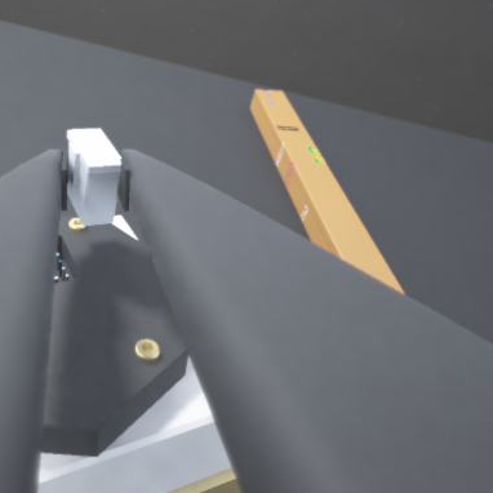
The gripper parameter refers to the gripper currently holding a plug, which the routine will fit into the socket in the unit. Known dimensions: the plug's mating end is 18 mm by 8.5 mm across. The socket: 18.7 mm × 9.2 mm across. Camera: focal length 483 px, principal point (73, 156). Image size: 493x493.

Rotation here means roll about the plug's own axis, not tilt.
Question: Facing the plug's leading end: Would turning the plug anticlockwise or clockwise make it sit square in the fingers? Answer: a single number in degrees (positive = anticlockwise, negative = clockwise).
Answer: 15
